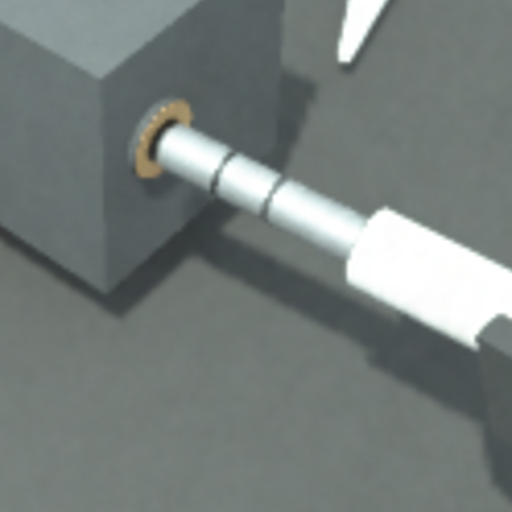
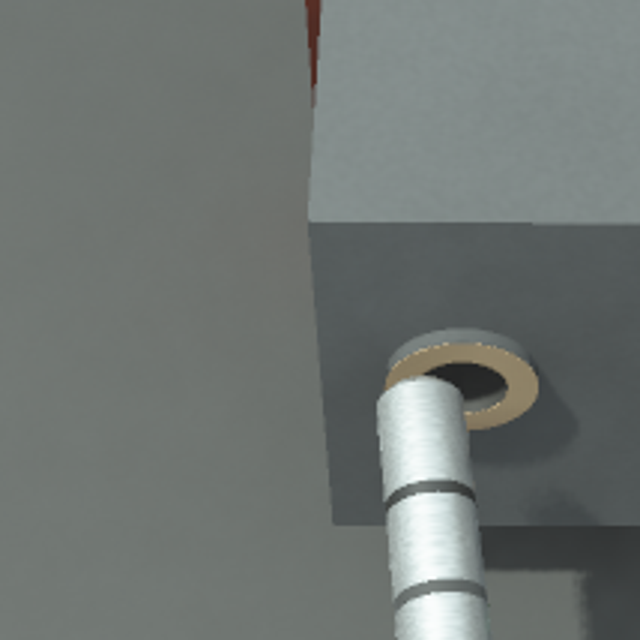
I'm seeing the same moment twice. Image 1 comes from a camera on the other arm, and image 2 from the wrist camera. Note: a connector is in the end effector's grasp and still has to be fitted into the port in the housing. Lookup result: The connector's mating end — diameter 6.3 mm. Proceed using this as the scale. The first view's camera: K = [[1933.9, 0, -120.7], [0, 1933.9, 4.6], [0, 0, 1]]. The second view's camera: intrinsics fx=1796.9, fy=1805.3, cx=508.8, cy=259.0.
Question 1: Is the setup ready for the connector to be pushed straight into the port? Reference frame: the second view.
No. Tilt the connector's rear end 6 degrees left and 3 degrees to the near side, pivoting on its tip. Shift the connector 3 mm right and 4 mm to the far side. Then slide it straight in.
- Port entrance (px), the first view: (163, 139)
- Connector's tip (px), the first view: (165, 142)
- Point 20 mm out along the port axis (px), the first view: (284, 210)
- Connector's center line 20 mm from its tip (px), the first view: (297, 210)
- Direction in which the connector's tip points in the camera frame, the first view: [-0.77, -0.40, 0.50]
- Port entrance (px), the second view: (461, 388)
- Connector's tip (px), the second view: (418, 392)
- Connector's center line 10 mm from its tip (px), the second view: (431, 513)
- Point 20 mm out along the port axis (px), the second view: (462, 628)
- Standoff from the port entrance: 3 mm
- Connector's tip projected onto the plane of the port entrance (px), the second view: (419, 359)
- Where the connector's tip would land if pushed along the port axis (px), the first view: (148, 132)
